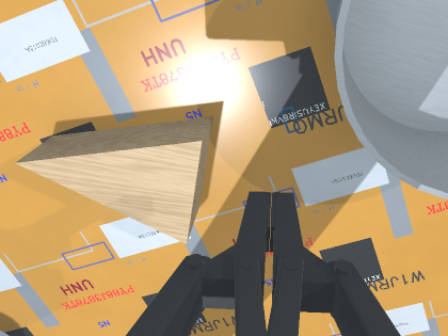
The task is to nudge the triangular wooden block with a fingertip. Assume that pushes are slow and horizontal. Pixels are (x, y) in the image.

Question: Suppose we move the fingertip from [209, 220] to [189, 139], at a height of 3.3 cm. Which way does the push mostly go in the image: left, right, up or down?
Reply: up

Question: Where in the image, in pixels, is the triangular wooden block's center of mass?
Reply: [146, 169]

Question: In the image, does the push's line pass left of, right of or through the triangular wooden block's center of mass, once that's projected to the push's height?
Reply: Right of it

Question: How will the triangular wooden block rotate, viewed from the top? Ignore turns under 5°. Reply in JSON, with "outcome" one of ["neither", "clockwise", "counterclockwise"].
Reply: {"outcome": "counterclockwise"}
